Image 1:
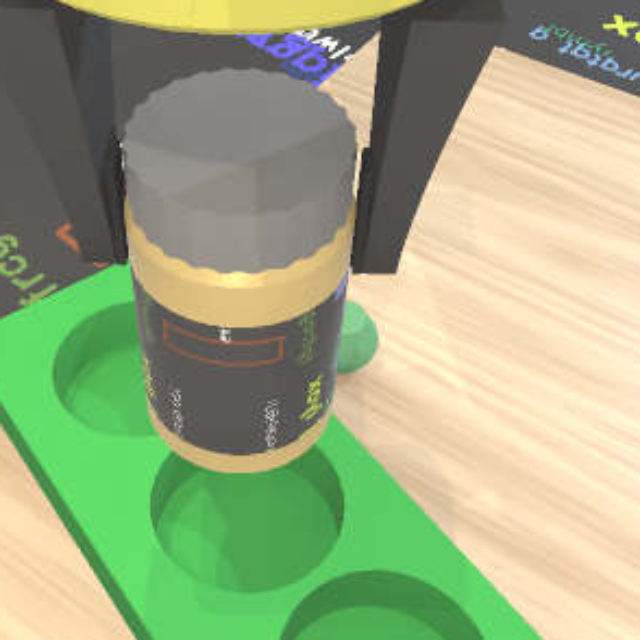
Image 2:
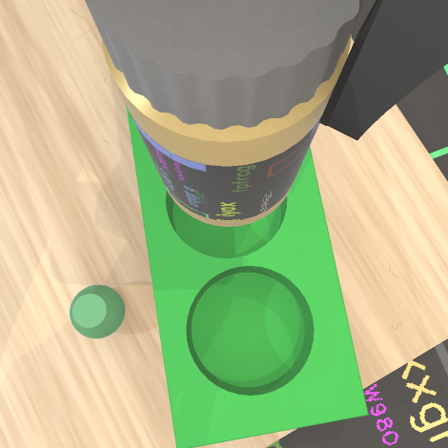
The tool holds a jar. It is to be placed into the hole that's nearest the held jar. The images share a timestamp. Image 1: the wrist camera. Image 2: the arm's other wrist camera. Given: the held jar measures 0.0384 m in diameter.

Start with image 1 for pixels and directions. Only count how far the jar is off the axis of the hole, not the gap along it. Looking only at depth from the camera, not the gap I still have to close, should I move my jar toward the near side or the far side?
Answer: Toward the near side.
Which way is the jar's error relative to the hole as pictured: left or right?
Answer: Left
